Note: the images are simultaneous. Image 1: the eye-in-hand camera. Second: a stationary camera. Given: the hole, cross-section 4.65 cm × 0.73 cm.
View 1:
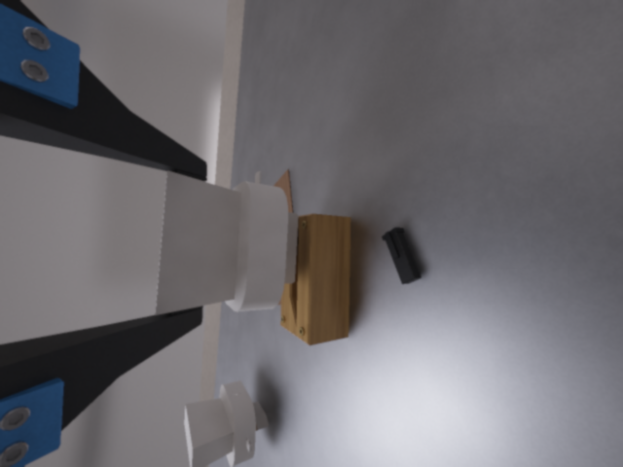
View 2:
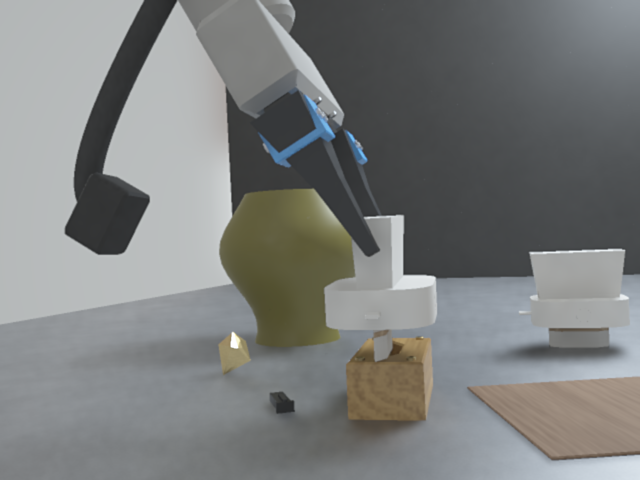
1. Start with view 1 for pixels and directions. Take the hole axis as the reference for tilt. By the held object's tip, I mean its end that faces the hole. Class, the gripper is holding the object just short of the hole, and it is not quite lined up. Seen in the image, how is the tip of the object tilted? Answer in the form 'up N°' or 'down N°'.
down 2°

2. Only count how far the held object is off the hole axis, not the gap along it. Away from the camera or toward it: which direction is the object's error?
Toward the camera.

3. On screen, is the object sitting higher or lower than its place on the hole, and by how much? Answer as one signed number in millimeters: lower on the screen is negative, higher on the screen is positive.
+15.0 mm

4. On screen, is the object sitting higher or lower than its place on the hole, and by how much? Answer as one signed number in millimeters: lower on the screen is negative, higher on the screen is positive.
+15.0 mm
